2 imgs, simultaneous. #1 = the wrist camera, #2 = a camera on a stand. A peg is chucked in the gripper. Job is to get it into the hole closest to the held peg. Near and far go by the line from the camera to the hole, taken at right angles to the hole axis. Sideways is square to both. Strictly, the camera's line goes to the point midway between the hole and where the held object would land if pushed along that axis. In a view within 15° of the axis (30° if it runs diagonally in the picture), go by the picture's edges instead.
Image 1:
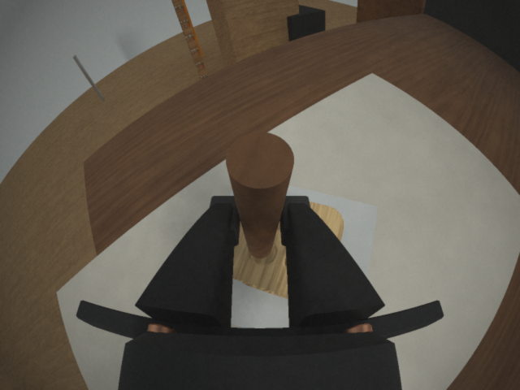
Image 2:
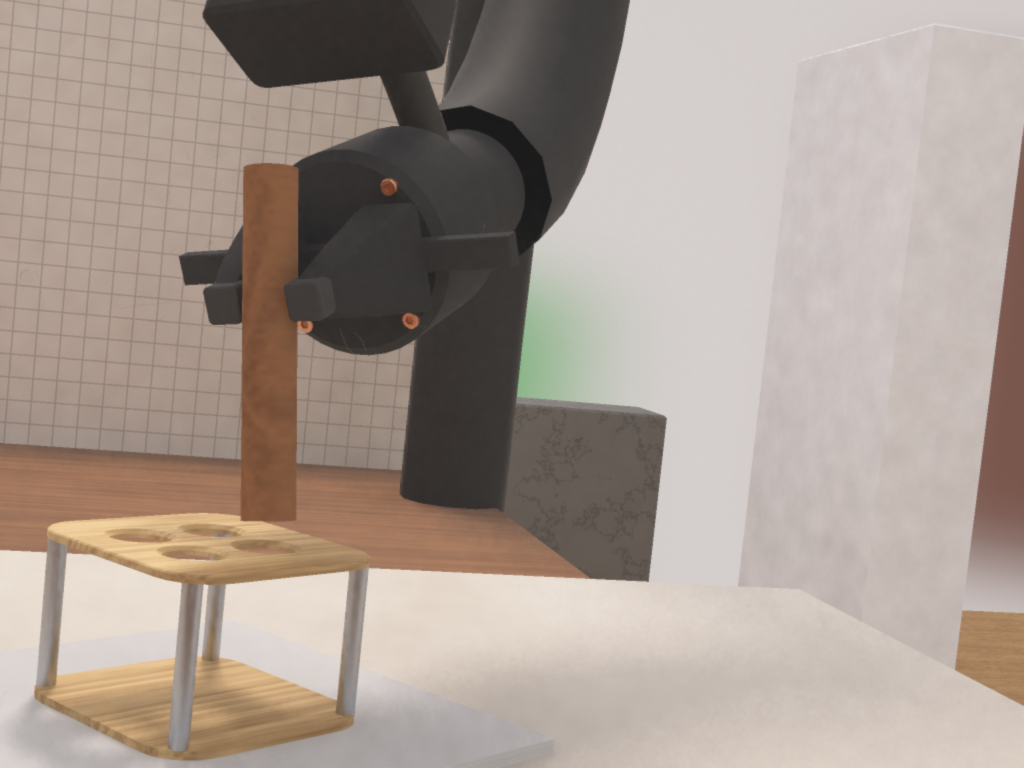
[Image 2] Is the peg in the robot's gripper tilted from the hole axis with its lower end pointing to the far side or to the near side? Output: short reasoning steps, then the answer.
If it were straight, the peg would be seen about 80° from end-on
It's seen about 88° from end-on
Its top leans 88 - 80 = 8° to the far side, so its lower end points to the near side
Final answer: near side
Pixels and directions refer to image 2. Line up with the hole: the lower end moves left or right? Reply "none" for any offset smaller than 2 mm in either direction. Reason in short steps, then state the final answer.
Lower end at (268, 520), hole at (265, 546)
Gap along the axis ≈ 7.0 mm
Pushed straight in, it lands at (266, 547)
Its miss has a component of 0.2 px right
Scale that way ≈ 3.94 px/mm
Offset = 0.2 / 3.94 = 0.1 mm
Final answer: none
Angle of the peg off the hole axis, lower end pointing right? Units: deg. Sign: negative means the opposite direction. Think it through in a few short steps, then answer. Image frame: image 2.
Lower end at (268, 520)
50 mm back along its center line: (269, 325)
If it were straight, that would be at (286, 326)
The difference has a component of 16.7 px left
At about 3.96 px/mm, that's 16.7 / 3.96 = 4.2 mm
Its top leans asin(4.2 / 50) = 5° that way, so its lower end points right
Final answer: +5
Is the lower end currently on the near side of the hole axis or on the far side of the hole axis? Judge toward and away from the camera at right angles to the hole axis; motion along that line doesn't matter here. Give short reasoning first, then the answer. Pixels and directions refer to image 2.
Image 2: lower end at (268, 520), hole at (265, 546)
Image 1: lower end at (259, 246), hole at (262, 251)
Let g be the gap along the axis, d the offset away from image 2's camera, and s the offset to the right in image 2
s ≈ 0.1 mm
In image 2 it looks 6.7 mm out along the axis: 0.98 g + 0.19 d = 6.7
In image 1 it looks 3.1 mm out along the axis: 0.28 g - 0.96 d - 0.06 s = 3.1
Solving: g = 7.1 mm, d = -1.2 mm
Final answer: near side
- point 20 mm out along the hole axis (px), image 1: (257, 242)
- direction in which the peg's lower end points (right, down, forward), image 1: [0.00, 0.42, 0.91]
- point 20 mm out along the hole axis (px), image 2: (272, 469)
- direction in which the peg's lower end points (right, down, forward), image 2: [0.00, 1.00, -0.05]
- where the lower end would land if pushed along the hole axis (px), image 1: (261, 249)
